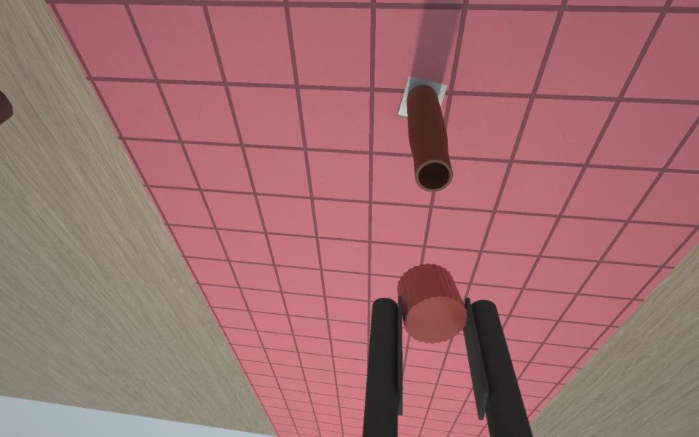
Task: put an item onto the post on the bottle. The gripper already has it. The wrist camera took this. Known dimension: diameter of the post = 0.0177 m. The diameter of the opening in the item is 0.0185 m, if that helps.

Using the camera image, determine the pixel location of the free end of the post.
[433, 176]
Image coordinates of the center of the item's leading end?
[425, 286]
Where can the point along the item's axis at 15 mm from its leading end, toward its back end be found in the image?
[433, 313]
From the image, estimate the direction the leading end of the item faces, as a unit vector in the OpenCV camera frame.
[-0.03, -0.49, 0.87]
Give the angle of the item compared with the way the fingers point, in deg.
9°
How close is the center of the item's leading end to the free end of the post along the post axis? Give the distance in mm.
54.1 mm
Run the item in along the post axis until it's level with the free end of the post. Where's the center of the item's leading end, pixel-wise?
[419, 209]
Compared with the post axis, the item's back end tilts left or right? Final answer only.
right
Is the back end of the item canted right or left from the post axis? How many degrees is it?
right, 9°
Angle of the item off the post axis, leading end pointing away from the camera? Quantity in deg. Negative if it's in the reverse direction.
4
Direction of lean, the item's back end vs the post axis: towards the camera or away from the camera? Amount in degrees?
towards, 4°
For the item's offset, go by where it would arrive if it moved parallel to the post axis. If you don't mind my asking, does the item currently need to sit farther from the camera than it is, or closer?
closer
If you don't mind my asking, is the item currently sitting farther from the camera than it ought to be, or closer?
farther
